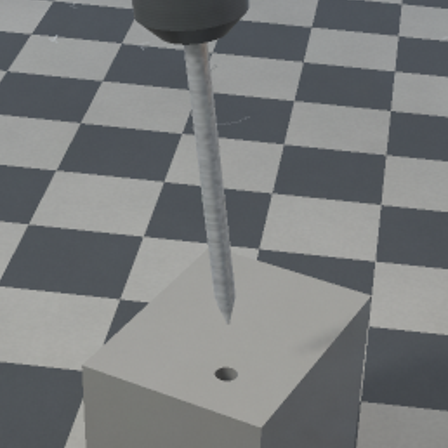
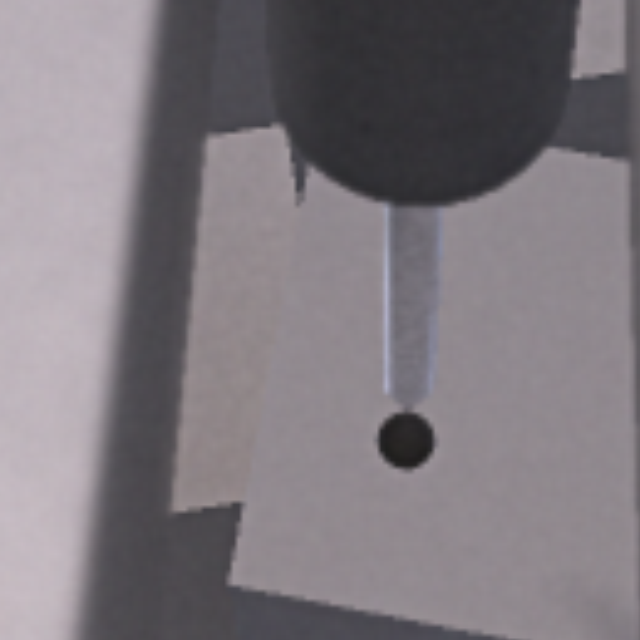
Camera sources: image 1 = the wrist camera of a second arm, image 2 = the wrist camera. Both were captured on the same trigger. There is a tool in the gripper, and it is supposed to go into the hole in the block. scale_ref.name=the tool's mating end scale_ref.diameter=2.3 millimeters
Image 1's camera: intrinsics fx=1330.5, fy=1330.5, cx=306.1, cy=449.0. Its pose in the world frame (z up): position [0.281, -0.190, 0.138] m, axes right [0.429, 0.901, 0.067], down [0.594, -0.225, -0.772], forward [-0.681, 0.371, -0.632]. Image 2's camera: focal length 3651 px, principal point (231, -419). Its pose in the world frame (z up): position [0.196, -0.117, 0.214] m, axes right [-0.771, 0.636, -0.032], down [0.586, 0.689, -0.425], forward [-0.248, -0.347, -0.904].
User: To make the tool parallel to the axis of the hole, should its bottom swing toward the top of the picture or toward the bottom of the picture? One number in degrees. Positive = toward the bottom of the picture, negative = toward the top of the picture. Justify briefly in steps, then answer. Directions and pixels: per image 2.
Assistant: Bottom at (407, 407)
30 mm back along its center line: (417, 111)
If it were straight, that would be at (417, 219)
The difference has a component of 110.6 px toward the top of the picture
At about 27.29 px/mm, that's 110.6 / 27.29 = 4.1 mm
Its upper end leans asin(4.1 / 30) = 8° that way, so its bottom points toward the bottom of the picture
Answer: -8
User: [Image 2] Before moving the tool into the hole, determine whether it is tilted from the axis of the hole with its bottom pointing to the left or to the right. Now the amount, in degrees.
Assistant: 0 degrees
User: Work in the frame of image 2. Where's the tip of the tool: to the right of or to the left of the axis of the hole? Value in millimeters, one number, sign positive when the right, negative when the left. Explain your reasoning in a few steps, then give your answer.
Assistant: Bottom at (407, 407), hole at (406, 440)
Gap along the axis ≈ 6.7 mm
Pushed straight in, it lands at (406, 440)
Its miss has a component of 0.0 px to the left
Scale that way ≈ 22.5 px/mm
Offset = 0.0 / 22.5 = 0.0 mm
Answer: 0.0
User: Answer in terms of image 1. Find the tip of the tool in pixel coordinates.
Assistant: (228, 323)
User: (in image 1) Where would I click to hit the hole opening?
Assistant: (226, 374)
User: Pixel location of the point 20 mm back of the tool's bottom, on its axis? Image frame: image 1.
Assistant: (207, 149)
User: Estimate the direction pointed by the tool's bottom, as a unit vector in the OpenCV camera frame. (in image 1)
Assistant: [0.06, 0.79, 0.60]
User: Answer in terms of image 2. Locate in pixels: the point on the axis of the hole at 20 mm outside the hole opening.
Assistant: (411, 333)
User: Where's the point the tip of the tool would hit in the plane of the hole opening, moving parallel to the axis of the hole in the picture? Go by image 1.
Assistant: (226, 374)
